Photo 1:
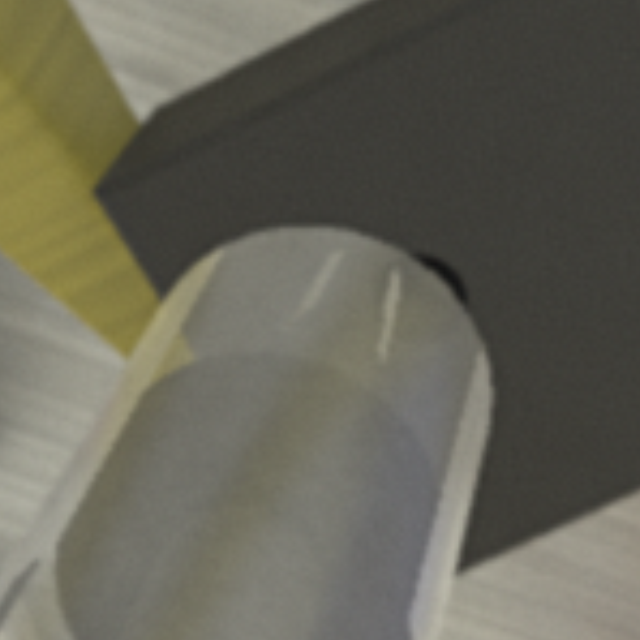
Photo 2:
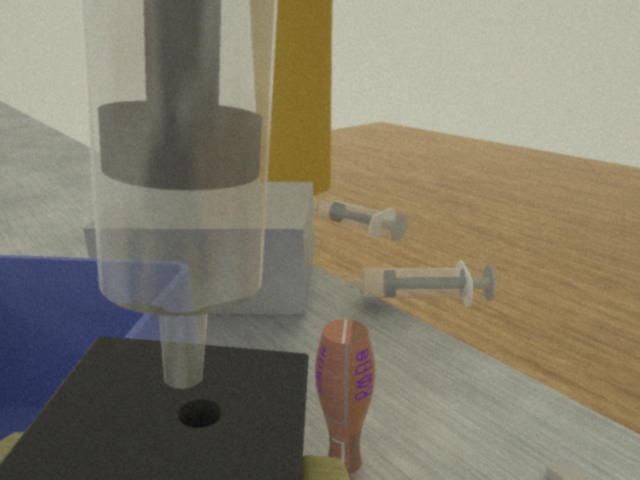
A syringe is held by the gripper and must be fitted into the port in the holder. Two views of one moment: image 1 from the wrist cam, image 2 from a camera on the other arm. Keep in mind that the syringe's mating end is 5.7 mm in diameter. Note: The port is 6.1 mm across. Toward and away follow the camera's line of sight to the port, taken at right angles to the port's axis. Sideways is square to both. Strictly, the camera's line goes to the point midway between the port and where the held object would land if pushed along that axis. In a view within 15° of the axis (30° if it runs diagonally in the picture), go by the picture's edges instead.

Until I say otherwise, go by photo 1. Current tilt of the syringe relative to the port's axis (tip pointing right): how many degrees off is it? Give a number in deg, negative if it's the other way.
0
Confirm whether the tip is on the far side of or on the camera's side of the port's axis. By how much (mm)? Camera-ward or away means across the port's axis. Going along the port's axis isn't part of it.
4 mm to the camera's side
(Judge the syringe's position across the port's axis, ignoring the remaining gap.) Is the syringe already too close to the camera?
Yes
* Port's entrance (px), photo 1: (419, 300)
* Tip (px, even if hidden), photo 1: (360, 283)
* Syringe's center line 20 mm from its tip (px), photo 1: (293, 447)
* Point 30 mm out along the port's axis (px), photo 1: (335, 548)
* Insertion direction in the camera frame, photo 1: [0.05, -0.28, 0.96]
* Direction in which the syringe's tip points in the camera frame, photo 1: [0.05, -0.28, 0.96]
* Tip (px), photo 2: (183, 377)
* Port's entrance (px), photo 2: (200, 413)
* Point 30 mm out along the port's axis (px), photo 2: (202, 210)
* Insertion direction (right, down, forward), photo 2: [-0.09, 0.93, 0.35]
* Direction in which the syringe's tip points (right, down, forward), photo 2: [-0.09, 0.93, 0.36]
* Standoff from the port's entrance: 10 mm
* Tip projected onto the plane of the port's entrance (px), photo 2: (183, 440)
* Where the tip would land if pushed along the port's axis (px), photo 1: (386, 218)
